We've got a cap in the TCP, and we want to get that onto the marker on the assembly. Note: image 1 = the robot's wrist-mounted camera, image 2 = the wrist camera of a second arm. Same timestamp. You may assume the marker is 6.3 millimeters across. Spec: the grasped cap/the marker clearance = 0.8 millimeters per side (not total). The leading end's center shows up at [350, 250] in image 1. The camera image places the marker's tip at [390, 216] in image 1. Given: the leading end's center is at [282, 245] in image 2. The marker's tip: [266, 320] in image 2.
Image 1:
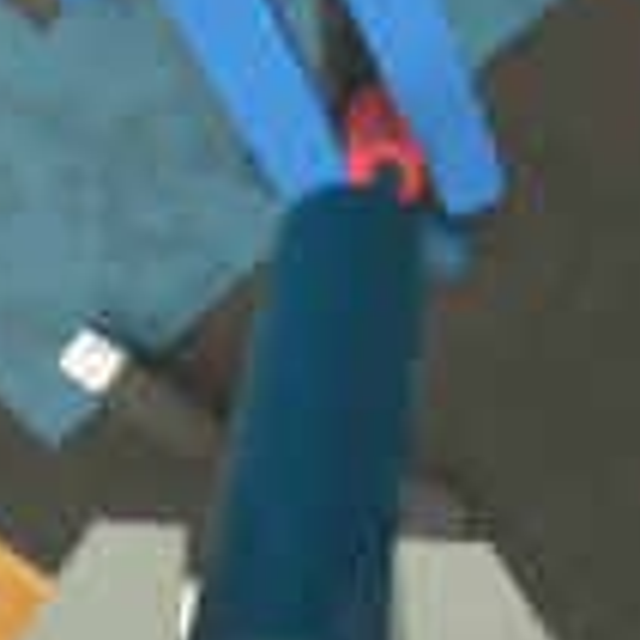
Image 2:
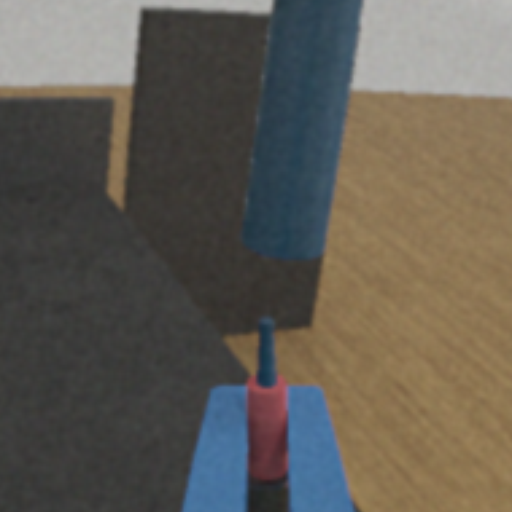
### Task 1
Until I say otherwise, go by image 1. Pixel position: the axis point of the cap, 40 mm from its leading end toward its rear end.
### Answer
[301, 563]
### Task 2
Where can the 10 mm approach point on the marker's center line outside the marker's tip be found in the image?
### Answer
[395, 261]
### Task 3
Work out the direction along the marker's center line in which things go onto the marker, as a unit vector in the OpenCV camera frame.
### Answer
[-0.06, -0.31, 0.95]
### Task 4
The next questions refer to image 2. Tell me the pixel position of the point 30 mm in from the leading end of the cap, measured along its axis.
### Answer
[315, 17]
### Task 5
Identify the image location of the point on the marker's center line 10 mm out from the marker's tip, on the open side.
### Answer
[265, 255]
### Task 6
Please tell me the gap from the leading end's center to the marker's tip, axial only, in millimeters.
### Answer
13 mm
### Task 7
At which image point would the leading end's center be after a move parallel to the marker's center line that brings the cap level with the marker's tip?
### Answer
[282, 331]
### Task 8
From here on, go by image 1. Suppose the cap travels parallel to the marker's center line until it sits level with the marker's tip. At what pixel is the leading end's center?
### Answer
[347, 194]
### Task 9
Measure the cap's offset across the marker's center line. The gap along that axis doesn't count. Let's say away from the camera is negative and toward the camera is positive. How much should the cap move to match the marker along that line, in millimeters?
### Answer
-2 mm
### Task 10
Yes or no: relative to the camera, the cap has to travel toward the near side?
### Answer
No
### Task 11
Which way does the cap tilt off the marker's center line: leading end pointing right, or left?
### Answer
Right
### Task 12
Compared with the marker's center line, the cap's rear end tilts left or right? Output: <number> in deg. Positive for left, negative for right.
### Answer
6.1
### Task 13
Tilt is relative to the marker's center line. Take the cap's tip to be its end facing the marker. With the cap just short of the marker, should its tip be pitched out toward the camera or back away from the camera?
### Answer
Back away from the camera
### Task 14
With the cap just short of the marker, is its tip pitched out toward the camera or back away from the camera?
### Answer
Out toward the camera
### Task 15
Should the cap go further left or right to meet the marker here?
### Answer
right
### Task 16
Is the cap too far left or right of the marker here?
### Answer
left
